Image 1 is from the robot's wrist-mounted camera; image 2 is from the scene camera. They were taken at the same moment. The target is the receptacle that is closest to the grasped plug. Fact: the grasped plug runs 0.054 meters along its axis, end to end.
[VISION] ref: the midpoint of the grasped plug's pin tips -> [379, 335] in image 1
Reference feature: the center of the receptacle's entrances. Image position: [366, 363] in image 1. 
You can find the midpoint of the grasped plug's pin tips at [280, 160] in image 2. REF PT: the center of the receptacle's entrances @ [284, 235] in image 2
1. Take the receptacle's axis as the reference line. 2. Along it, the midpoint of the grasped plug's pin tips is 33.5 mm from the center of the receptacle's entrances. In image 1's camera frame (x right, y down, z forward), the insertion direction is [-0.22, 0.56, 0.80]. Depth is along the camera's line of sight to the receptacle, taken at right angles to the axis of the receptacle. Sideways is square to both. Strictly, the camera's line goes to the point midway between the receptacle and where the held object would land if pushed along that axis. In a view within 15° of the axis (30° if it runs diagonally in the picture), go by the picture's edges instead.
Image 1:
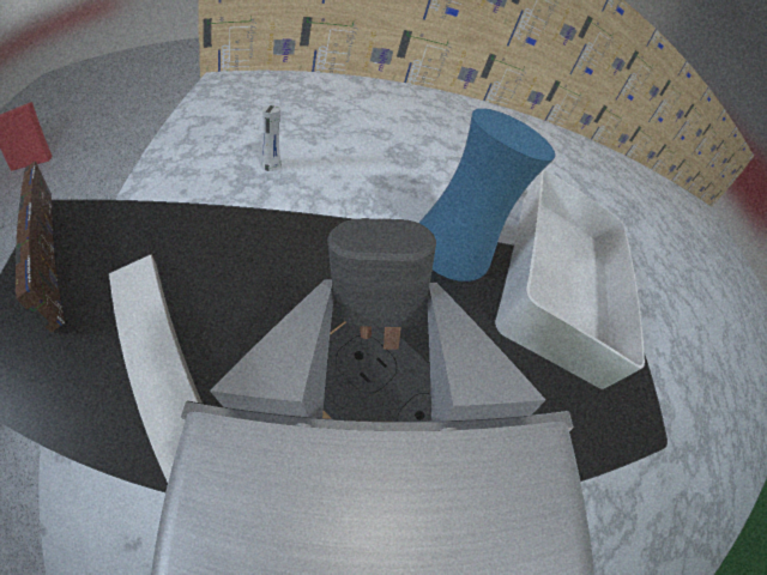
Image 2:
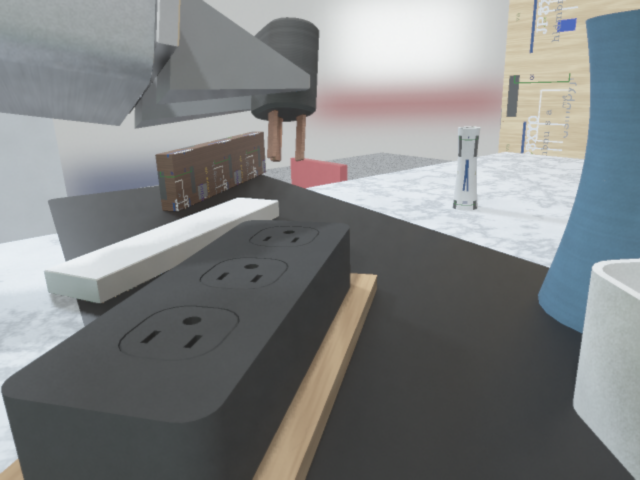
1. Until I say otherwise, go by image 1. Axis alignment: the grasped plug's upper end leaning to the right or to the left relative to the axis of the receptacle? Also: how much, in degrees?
left, 14°
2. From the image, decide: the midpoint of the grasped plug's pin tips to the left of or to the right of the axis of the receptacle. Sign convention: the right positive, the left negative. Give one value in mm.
-0.2
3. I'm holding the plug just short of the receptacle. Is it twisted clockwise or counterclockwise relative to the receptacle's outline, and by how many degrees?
Counterclockwise, 42 degrees.
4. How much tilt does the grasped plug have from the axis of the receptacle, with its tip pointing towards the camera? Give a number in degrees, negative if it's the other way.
6
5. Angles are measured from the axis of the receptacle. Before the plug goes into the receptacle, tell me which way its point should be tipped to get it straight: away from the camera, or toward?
Away
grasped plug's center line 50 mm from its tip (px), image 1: [381, 243]
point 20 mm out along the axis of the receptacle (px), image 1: [373, 348]
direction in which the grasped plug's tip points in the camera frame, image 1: [-0.03, 0.71, 0.70]
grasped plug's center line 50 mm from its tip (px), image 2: [285, 40]
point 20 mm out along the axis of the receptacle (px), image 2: [282, 191]
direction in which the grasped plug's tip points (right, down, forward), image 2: [-0.04, 1.00, 0.05]
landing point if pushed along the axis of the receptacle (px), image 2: [285, 235]
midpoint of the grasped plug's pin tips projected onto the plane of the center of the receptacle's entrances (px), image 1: [366, 362]
